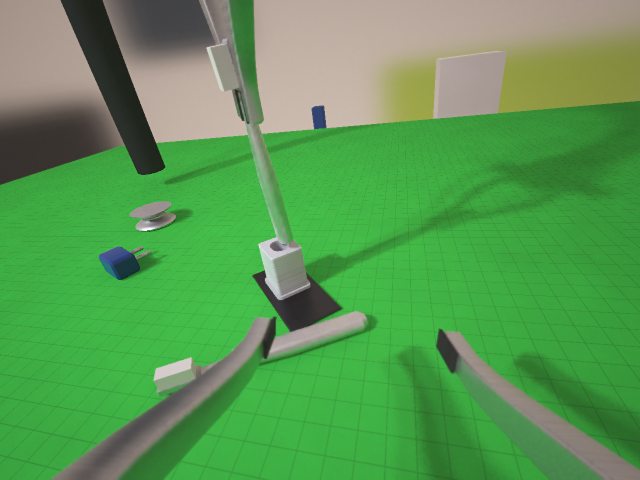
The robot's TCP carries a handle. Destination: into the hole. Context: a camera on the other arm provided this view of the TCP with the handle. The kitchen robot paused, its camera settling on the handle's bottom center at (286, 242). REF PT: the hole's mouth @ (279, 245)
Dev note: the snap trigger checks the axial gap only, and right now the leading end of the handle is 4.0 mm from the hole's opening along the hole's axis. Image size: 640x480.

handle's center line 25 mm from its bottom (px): (278, 216)
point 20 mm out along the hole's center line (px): (274, 223)
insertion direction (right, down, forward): [0.12, 0.87, 0.49]
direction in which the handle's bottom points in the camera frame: [0.16, 0.79, 0.59]
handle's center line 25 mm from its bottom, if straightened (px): (280, 213)
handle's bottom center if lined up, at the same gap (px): (278, 241)
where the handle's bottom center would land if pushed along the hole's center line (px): (287, 246)
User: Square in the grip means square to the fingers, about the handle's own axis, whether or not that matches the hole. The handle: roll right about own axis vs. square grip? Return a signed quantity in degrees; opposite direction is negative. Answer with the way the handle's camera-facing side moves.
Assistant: 0
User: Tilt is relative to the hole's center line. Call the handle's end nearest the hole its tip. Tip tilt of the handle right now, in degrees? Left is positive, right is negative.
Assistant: -4°
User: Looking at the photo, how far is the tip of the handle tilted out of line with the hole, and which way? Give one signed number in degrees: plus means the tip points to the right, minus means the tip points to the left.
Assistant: 4°
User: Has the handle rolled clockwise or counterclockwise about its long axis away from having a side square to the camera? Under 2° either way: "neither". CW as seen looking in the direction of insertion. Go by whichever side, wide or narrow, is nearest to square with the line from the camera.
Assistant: counterclockwise
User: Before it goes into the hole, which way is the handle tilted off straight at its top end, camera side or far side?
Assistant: Camera side
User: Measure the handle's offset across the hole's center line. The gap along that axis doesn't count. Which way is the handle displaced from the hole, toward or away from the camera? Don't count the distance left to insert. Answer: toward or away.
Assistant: toward
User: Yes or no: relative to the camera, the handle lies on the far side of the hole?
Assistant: No
